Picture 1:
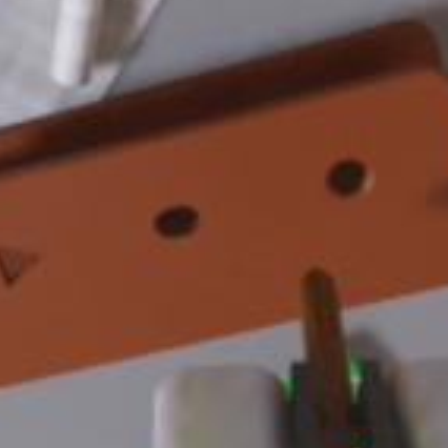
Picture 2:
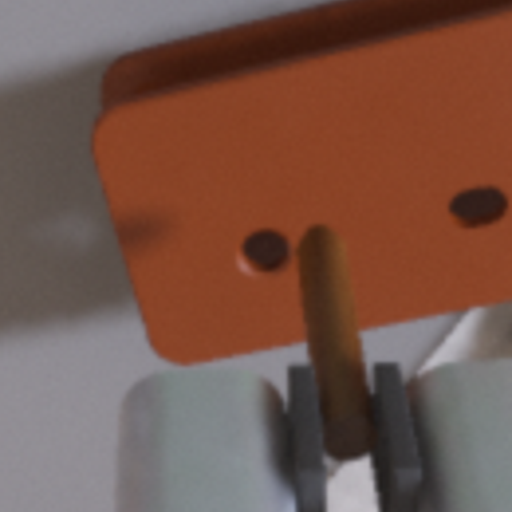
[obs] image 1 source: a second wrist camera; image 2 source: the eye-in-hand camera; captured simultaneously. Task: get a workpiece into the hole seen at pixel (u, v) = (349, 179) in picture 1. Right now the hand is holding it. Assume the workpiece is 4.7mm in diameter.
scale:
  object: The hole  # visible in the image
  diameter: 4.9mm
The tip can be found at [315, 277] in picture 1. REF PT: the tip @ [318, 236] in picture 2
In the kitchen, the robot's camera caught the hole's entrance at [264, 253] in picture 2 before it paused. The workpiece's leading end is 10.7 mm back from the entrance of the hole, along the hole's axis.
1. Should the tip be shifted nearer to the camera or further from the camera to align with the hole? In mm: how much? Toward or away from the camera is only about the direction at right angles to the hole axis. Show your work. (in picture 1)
Picture 1: tip at [315, 277], hole at [349, 179]
Picture 2: tip at [318, 236], hole at [264, 253]
Let g be the gap along the axis, d the offset away from picture 1's camera, and s the offset to the right in picture 1
s ≈ -6.5 mm
In picture 1 it looks 10.2 mm out along the axis: 0.49 g + 0.87 d + 0.03 s = 10.2
In picture 2 it looks -1.4 mm out along the axis: 0.45 g - 0.88 d + 0.17 s = -1.4
Solving: g = 10.8 mm, d = 5.9 mm
Final answer: 5.9 mm nearer
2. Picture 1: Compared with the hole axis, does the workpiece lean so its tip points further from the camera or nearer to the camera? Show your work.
If it were straight, the workpiece would be seen about 33° from end-on
It's seen about 30° from end-on
Its tail end leans 33 - 30 = 3° nearer to the camera, so its tip points further from the camera
Final answer: further
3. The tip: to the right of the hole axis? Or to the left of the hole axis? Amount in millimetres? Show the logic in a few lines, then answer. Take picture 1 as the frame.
Tip at [315, 277], hole at [349, 179]
Gap along the axis ≈ 10.7 mm
Pushed straight in, it lands at [306, 232]
Its miss has a component of 52.7 px to the left
Scale that way ≈ 8.15 px/mm
Offset = 52.7 / 8.15 = 6.5 mm
Final answer: 6.5 mm left
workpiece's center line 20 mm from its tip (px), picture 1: [328, 370]
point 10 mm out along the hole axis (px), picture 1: [359, 220]
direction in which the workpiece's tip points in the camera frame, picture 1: [0.05, -0.59, 0.81]
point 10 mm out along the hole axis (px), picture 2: [265, 299]
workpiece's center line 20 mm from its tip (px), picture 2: [335, 351]
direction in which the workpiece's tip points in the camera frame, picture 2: [0.05, -0.59, 0.81]
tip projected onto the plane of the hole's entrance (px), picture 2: [314, 189]
